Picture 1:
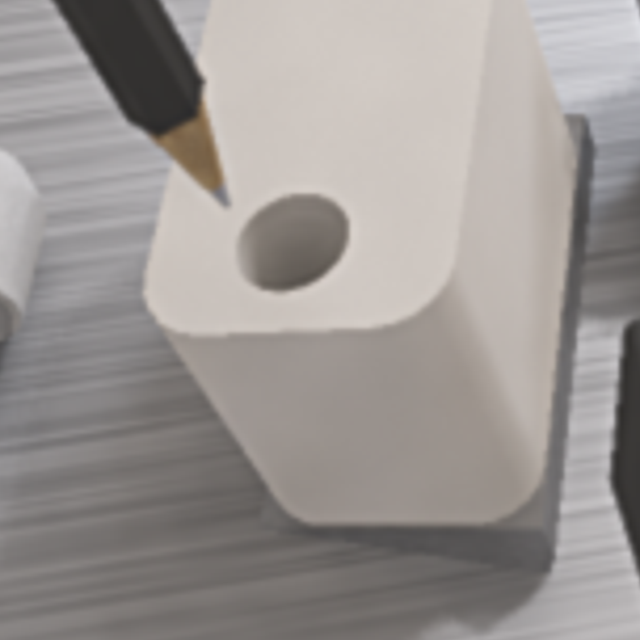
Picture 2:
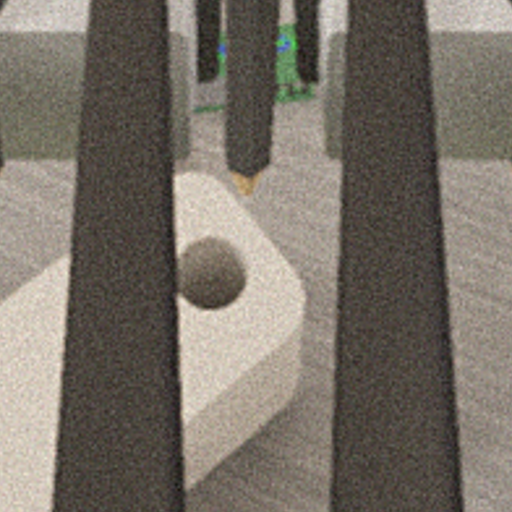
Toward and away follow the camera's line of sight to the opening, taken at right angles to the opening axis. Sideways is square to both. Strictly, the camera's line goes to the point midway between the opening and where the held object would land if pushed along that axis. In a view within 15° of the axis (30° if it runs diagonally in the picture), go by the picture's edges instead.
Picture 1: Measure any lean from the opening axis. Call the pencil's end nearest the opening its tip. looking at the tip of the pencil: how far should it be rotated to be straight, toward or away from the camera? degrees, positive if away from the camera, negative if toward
-2.8°
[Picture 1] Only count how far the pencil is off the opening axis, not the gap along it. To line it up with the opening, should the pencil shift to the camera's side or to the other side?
the other side
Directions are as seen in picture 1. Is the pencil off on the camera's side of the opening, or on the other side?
the camera's side
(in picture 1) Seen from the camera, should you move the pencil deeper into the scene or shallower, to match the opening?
Deeper
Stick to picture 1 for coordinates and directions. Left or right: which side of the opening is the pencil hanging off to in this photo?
left
